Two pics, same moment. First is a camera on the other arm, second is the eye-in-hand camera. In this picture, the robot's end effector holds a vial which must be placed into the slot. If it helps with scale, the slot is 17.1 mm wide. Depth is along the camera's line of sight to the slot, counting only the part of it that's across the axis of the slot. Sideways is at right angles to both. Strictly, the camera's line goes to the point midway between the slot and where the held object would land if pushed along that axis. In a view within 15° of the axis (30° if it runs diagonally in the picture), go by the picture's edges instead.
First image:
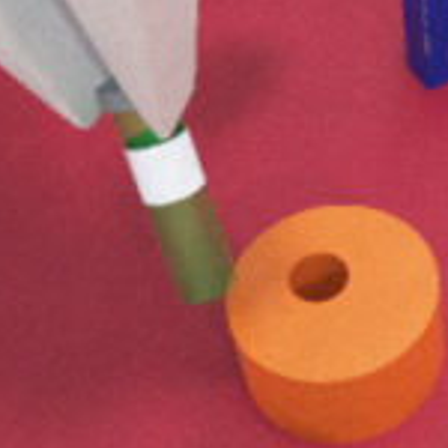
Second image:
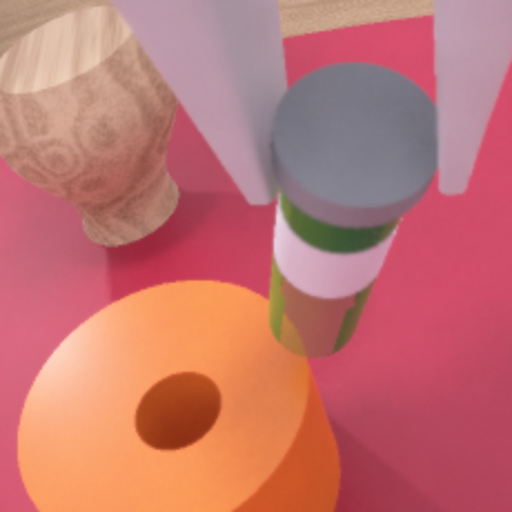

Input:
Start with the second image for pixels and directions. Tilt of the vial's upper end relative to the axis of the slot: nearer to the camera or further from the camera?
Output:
nearer

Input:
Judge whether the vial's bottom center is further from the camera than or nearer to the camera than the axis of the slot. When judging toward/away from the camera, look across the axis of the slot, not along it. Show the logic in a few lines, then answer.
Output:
The second image: bottom at x=312, y=316, slot at x=177, y=410
The first image: bottom at x=209, y=289, slot at x=318, y=277
Let g be the gap along the axis, d the offset away from the second image's camera, and s the offset to the right in the second image
s ≈ 29.1 mm
In the second image it looks 1.9 mm out along the axis: 0.64 g + 0.76 d - 0.11 s = 1.9
In the first image it looks 3.1 mm out along the axis: 0.61 g - 0.8 d + 0.02 s = 3.1
Solving: g = 6.1 mm, d = 1.5 mm
Answer: further

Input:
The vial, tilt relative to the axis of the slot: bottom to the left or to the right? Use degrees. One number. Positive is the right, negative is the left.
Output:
-6
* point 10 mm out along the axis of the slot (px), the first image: x=314, y=255
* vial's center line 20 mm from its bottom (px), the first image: x=186, y=225
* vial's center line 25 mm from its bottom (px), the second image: x=326, y=261
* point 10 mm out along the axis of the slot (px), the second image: x=158, y=378
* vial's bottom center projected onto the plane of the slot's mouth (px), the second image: x=319, y=337
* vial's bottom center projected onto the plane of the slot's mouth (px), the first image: x=214, y=302

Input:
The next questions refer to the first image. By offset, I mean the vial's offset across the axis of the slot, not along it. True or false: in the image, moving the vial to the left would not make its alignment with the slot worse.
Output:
False

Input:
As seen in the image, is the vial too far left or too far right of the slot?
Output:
Too far left
